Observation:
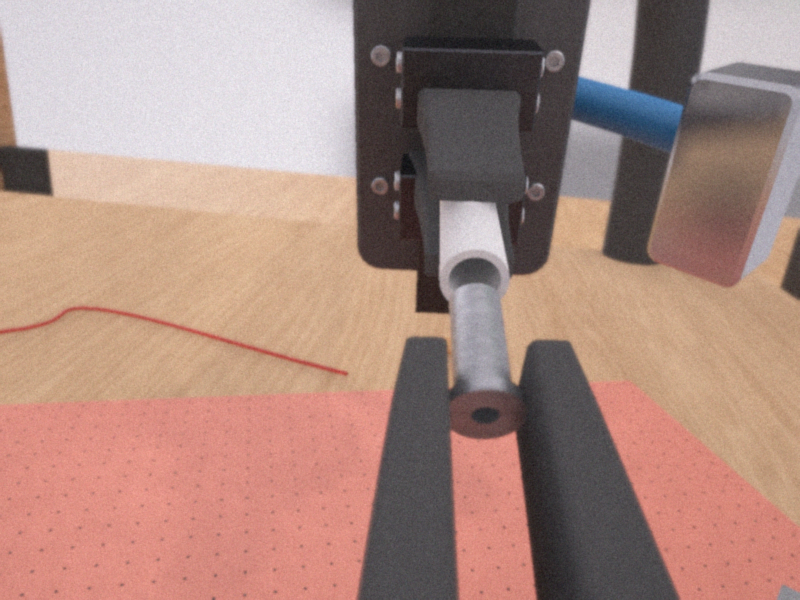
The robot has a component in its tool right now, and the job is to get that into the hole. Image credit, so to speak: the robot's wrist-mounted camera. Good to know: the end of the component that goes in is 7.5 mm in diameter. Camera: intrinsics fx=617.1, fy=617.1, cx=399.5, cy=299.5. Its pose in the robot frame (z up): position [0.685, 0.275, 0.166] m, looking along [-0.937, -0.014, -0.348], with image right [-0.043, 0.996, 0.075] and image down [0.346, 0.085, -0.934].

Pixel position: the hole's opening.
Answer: (474, 280)
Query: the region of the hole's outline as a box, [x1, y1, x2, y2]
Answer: [448, 257, 501, 303]
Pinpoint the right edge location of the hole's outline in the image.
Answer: (501, 278)
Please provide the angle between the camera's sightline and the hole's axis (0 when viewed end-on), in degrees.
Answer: 29°
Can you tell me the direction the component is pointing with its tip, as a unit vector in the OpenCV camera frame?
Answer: [0.02, -0.68, 0.73]
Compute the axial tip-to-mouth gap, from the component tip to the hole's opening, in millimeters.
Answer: 3.4 mm
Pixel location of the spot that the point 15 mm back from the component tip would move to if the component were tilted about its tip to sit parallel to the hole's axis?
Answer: (480, 365)
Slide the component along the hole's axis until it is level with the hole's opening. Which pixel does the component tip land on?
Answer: (473, 290)
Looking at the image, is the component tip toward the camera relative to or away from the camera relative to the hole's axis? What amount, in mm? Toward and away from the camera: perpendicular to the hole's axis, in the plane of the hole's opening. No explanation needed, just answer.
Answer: Away, 1.7 mm
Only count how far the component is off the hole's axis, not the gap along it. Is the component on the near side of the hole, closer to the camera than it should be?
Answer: No
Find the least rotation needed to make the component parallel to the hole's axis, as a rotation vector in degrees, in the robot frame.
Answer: [0, -12, -3]
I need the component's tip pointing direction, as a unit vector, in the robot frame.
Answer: [-0.92, -0.04, 0.39]
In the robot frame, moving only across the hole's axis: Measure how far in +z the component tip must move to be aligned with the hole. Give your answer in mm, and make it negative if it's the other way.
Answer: +1.7
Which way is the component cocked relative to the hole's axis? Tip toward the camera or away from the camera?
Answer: Toward
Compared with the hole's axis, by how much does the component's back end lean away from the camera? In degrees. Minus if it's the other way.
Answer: +12
